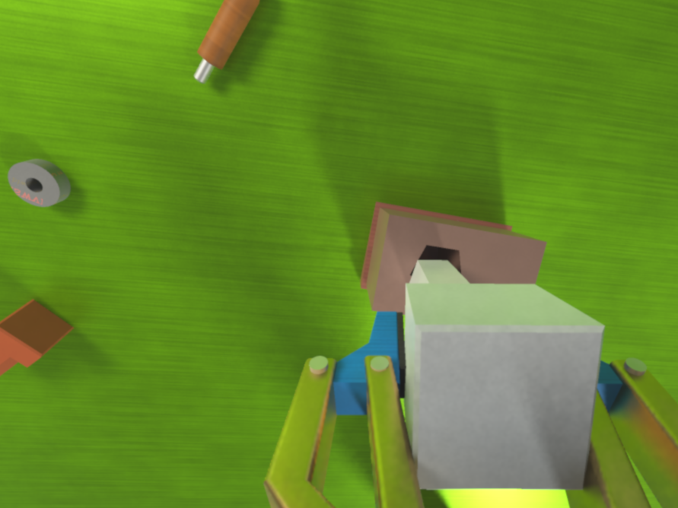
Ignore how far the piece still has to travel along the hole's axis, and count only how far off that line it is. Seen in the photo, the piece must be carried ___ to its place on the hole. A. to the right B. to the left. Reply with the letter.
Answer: A
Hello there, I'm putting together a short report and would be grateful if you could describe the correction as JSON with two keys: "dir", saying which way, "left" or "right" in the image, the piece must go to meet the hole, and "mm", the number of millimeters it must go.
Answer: {"dir": "right", "mm": 3.3}
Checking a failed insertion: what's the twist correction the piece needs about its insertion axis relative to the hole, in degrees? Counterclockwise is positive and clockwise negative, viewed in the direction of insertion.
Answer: -9.8°
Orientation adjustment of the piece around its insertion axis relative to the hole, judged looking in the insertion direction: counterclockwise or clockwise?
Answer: clockwise
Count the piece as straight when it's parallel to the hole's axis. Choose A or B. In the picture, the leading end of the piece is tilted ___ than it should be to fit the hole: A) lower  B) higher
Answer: A
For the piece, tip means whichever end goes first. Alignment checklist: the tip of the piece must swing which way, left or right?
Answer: left
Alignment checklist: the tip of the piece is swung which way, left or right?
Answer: right
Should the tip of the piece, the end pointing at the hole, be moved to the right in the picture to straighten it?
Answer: No
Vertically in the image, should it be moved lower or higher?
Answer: Higher
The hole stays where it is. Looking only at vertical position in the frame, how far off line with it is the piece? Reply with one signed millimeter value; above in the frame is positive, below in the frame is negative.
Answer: -4.6 mm
